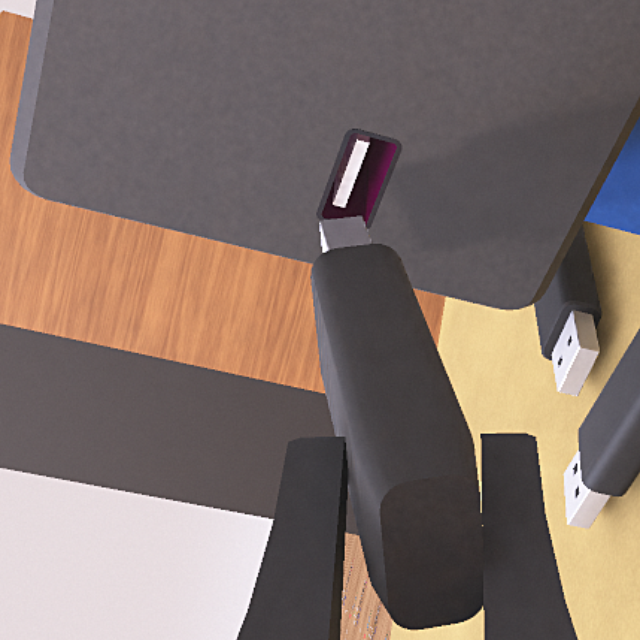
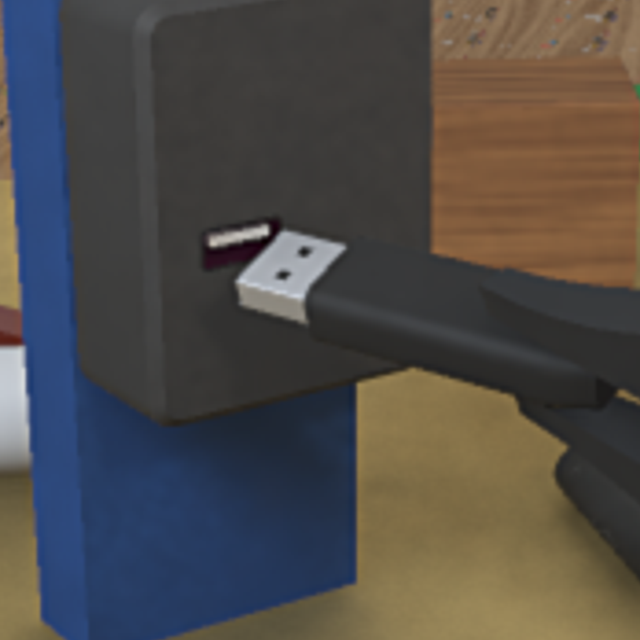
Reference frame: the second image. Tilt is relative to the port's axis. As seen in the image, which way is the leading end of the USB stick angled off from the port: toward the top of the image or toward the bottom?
bottom

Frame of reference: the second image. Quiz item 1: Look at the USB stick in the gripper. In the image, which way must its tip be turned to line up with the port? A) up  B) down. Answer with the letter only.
A

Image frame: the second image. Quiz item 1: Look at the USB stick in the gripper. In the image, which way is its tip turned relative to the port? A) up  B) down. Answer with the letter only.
B

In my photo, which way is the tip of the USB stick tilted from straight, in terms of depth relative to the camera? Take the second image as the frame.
Toward the camera

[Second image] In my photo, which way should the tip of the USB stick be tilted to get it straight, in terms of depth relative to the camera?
Away from the camera

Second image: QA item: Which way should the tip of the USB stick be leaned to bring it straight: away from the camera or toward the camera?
The tip should be leaned 21° away from the camera.

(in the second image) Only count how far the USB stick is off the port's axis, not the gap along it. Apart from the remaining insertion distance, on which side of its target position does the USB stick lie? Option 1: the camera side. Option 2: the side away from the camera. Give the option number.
1

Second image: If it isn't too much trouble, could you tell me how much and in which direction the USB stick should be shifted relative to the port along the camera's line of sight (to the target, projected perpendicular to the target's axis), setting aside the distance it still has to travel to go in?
2.8 mm away from the camera

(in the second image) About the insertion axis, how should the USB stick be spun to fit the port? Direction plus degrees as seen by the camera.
CW 20°

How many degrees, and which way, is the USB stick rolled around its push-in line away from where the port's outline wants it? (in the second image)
20° counterclockwise.

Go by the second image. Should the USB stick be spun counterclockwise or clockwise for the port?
Clockwise

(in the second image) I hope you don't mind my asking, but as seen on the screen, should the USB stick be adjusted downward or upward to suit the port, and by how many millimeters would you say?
Upward, 1.8 mm

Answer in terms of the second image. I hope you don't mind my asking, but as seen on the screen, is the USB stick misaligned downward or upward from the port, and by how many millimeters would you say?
Downward, 1.8 mm
